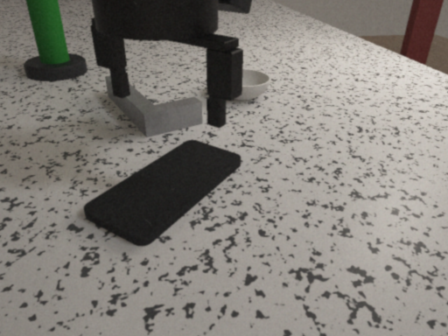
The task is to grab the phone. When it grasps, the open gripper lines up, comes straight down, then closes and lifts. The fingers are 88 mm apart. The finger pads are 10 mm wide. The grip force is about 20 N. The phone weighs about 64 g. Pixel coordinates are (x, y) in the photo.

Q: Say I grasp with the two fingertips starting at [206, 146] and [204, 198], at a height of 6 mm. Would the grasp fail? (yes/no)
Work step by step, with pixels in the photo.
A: Way in: a finger hits the phone at [201, 145].
Answer: yes
